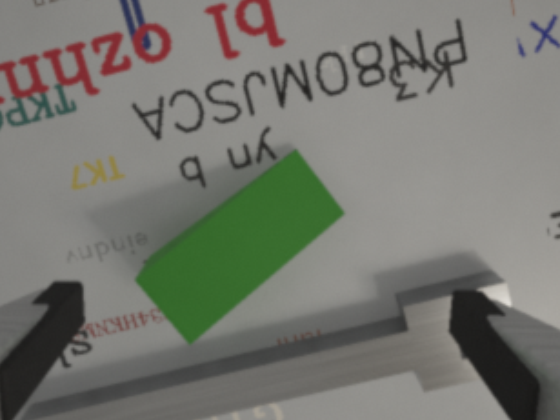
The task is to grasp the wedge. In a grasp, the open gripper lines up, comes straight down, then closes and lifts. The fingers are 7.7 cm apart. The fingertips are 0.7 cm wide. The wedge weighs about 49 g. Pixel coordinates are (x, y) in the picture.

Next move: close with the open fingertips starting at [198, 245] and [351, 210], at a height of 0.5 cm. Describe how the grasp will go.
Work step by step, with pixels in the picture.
Way in: a finger hits the wedge at [182, 270].
Answer: A finger hits the wedge on the way in.
